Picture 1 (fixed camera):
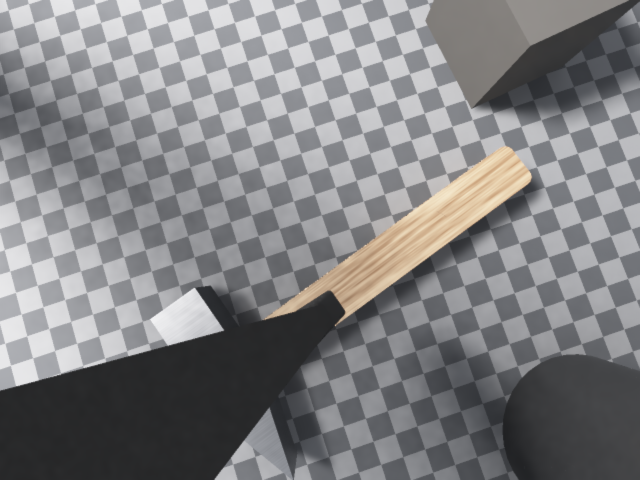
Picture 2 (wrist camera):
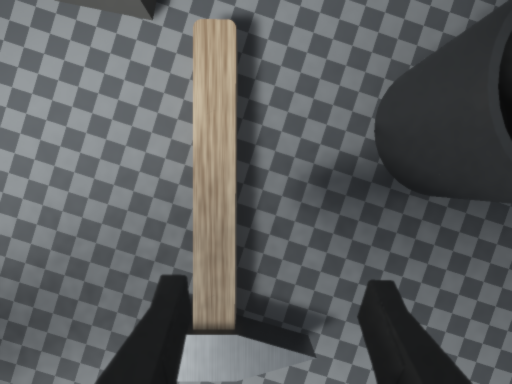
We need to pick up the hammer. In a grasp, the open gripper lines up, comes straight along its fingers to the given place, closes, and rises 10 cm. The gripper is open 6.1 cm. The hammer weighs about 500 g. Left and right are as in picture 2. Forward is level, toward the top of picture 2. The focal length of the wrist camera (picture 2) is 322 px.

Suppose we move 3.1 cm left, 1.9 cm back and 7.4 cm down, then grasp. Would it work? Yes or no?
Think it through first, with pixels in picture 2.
Open fingertips: (161, 282) and (265, 285)
Their height above the table: 1.8 cm
Way in: clear.
The fingers overlap it by 0.7 cm from their tips.
Width at the pads: 2.3 cm
Once gripped, the pads press on it head-on.
Weight: about 500 g
Center of mass: (209, 329)
The pads can hold that.
Answer: Yes
